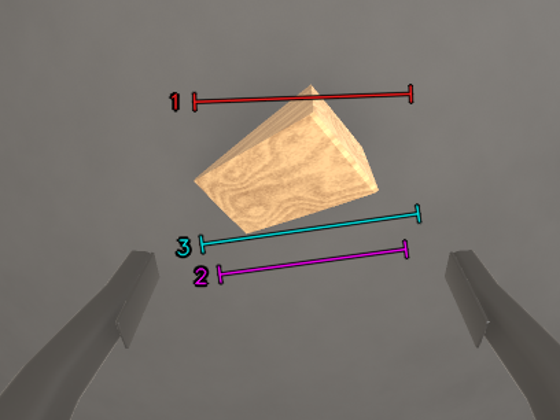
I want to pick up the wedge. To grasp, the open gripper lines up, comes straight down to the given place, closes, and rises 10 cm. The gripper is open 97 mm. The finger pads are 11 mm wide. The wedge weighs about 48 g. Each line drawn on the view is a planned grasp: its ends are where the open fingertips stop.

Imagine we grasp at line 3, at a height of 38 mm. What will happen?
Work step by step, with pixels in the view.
Open fingertips: (201, 244) and (418, 213)
Way in: clear.
Between the pads: nothing. They close 6 mm to the side of it.
Answer: The fingers miss it, and close on air.
